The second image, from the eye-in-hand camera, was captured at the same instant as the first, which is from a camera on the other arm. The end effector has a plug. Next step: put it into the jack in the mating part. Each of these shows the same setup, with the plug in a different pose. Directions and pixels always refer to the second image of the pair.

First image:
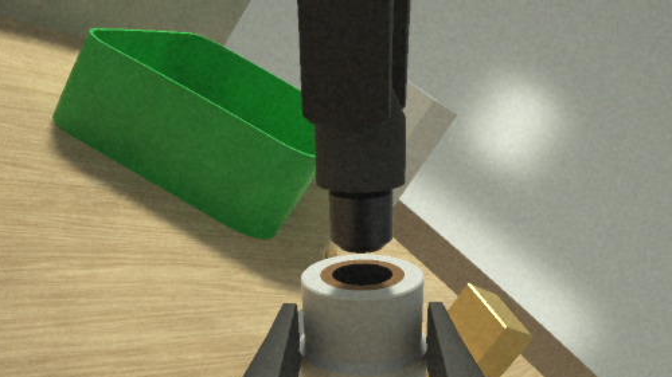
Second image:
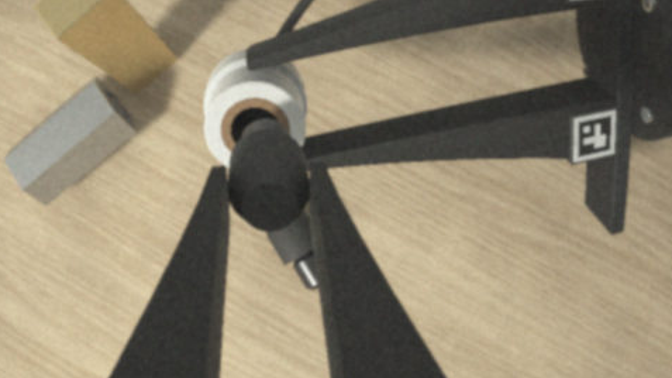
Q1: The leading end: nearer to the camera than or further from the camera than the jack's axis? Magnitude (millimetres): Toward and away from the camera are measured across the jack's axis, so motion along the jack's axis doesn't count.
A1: 1 mm nearer
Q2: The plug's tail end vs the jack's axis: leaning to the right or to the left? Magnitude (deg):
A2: 1 deg right
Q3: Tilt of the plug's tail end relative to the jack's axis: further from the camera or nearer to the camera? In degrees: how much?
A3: 0 deg

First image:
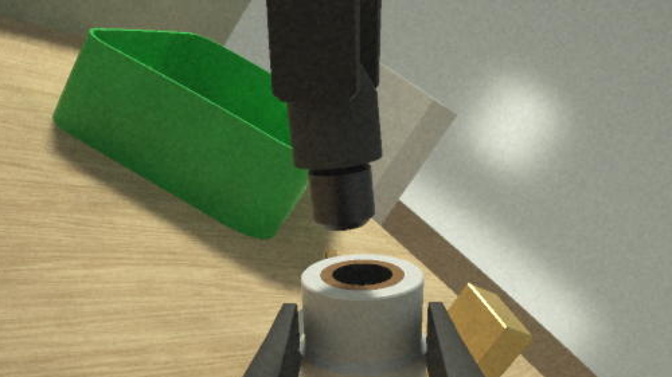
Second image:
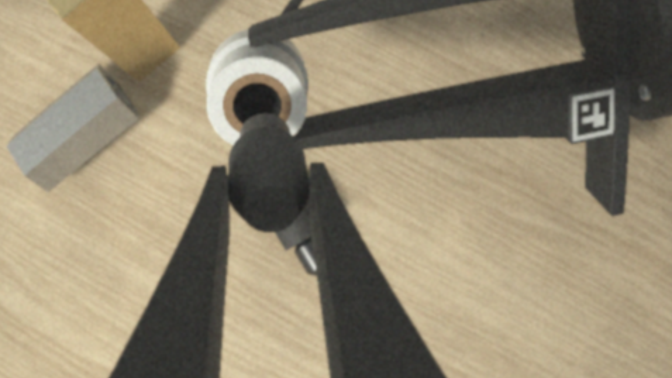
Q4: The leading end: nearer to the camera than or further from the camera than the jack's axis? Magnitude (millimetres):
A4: 3 mm further
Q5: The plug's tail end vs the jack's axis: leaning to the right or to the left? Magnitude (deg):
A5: 1 deg right
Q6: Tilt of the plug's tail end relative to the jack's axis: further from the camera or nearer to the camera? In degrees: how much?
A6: 5 deg further
